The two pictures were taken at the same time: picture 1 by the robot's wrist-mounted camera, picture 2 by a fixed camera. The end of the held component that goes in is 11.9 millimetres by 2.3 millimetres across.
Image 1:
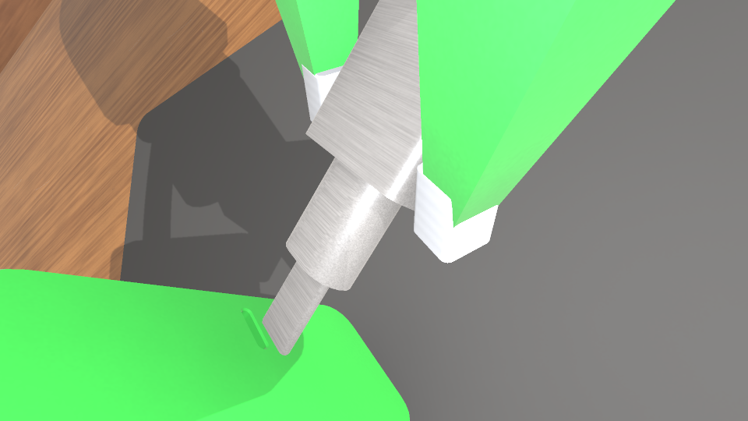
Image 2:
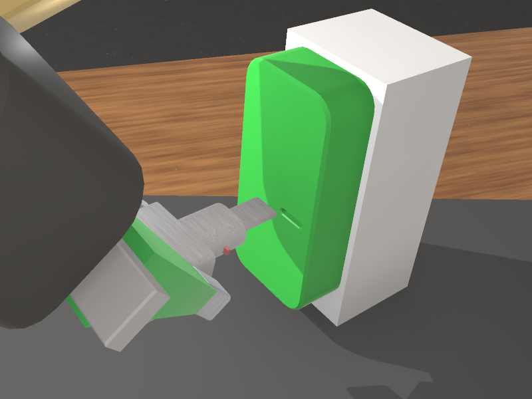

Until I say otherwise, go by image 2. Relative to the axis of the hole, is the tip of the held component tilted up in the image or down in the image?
up
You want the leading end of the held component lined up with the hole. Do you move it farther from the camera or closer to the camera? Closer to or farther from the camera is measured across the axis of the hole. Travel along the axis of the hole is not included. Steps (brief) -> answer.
Image 2: tip at [266, 206], hole at [290, 218]
Image 1: tip at [274, 337], hole at [254, 327]
Let g be the gap along the axis, d the offset away from image 2's camera, and s the offset downward in image 2
s ≈ -7.8 mm
In image 2 it looks 6.7 mm out along the axis: 0.83 g + 0.55 d + 0.01 s = 6.7
In image 1 it looks 4.8 mm across the axis (right is positive): 0.99 d - 0.16 s = 4.8
Solving: g = 5.8 mm, d = 3.6 mm
Answer: closer
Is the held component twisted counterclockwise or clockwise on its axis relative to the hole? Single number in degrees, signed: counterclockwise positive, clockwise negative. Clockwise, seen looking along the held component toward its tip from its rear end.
-6
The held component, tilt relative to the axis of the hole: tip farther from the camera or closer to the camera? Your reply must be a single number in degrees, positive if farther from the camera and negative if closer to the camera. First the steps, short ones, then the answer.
If it were straight, the held component would be seen about 58° from end-on
It's seen about 49° from end-on
Its rear end leans 58 - 49 = 9° closer to the camera, so its tip points farther from the camera
Answer: 9
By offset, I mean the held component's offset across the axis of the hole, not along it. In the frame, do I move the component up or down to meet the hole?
down
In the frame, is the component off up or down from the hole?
up
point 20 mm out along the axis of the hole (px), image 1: [304, 268]
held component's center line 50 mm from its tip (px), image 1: [390, 143]
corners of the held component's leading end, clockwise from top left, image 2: [257, 196], [277, 212], [275, 216], [255, 200]
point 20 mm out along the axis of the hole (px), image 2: [248, 236]
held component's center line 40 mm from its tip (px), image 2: [186, 243]
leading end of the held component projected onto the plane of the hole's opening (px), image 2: [278, 201]
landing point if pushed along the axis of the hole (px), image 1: [259, 354]
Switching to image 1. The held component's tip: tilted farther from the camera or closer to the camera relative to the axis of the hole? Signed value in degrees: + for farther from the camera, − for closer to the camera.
0
